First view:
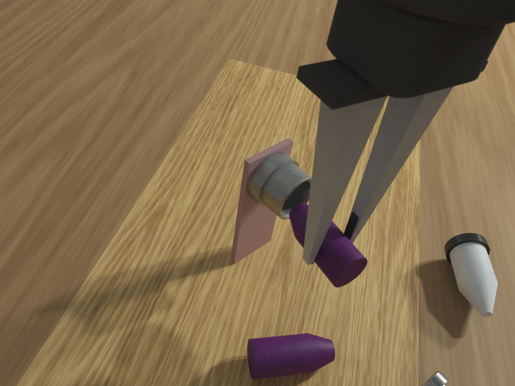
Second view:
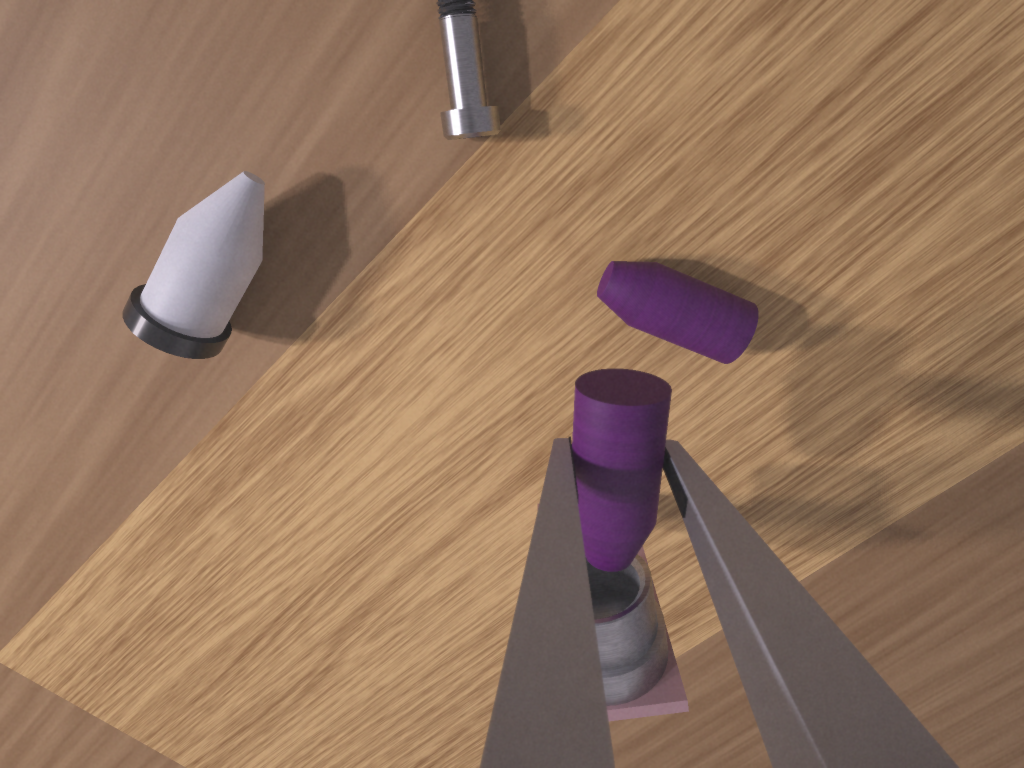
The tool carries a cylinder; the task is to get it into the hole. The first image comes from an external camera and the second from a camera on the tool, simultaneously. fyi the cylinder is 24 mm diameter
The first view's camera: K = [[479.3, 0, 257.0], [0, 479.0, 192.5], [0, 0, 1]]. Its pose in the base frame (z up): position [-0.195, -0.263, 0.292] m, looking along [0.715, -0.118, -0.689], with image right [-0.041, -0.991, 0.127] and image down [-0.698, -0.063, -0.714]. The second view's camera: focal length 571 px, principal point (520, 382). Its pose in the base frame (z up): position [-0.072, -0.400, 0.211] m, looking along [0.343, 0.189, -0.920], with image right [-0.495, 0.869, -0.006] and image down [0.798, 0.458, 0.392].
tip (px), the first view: (297, 210)
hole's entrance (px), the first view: (298, 199)
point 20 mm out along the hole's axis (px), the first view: (321, 218)
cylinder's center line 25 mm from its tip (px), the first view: (321, 238)
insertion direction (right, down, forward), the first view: [-0.68, -0.57, 0.47]
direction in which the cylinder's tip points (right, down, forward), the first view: [-0.52, -0.64, 0.56]
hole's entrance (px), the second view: (593, 579)
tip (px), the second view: (608, 555)
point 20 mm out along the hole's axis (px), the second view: (583, 523)
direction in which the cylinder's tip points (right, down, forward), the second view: [-0.01, 0.92, 0.38]
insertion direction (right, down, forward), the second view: [0.19, 0.90, 0.38]
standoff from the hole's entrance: 6 mm
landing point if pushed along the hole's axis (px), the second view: (611, 570)
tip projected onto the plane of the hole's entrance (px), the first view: (291, 205)

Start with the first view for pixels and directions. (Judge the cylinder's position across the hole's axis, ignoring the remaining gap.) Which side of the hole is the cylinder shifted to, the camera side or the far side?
The camera side, 2 mm.

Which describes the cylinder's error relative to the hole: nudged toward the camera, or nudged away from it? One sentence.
It's nudged toward the camera.

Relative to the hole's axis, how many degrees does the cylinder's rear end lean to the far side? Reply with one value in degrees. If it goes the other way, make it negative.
-7

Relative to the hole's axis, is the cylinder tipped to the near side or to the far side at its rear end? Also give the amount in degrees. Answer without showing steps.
7° to the near side

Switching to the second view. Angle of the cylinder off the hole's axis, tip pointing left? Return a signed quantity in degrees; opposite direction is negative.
11
